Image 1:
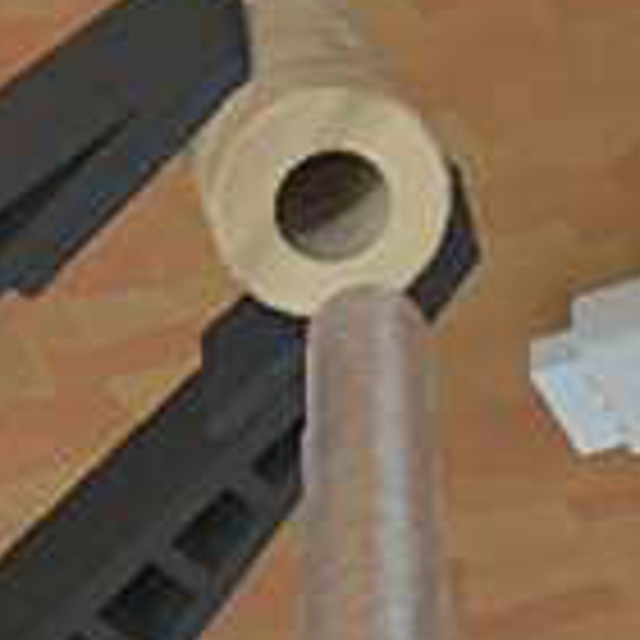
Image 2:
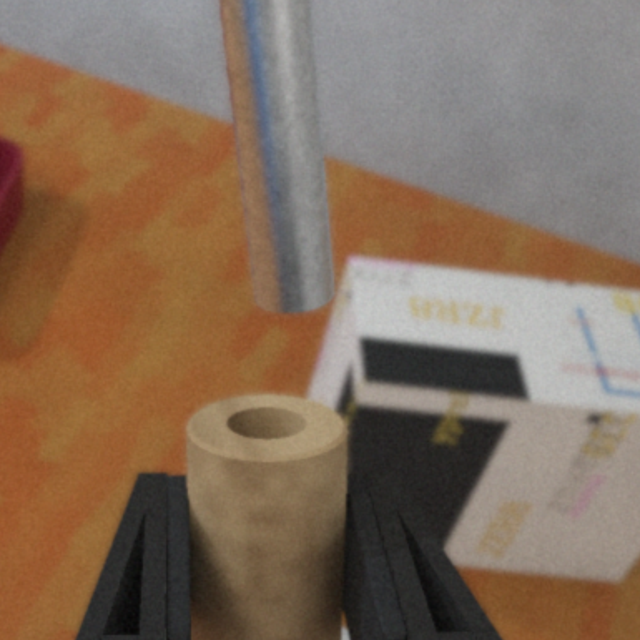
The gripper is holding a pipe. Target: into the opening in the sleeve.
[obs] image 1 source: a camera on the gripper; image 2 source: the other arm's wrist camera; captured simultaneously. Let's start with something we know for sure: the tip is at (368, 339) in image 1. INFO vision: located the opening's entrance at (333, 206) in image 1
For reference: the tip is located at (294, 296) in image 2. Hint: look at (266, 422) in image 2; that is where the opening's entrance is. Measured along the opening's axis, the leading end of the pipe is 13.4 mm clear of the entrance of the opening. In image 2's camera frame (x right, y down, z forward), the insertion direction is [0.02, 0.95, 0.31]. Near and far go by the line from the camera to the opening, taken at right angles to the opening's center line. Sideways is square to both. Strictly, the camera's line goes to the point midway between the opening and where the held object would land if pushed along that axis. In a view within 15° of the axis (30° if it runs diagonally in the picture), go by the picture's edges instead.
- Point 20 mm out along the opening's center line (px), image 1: (392, 327)
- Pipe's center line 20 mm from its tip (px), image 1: (371, 492)
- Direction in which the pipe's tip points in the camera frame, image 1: [0.03, -0.46, 0.89]
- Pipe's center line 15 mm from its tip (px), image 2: (277, 131)
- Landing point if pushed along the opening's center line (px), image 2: (293, 433)
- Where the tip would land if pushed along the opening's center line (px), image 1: (330, 259)
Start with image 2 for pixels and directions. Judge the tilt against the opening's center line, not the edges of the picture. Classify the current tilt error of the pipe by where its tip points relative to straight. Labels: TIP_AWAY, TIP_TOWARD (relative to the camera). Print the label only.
TIP_AWAY
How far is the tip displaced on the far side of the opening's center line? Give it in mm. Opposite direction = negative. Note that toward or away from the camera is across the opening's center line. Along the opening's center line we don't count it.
-2
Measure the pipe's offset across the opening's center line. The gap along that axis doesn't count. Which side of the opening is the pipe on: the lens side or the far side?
the lens side
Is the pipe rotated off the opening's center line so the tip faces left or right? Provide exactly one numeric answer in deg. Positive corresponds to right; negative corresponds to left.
5.9
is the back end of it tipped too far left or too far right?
left
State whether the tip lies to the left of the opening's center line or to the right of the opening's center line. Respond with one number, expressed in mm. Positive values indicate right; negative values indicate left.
3
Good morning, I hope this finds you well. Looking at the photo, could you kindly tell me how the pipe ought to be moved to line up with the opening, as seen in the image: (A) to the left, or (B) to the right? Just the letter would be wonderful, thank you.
A
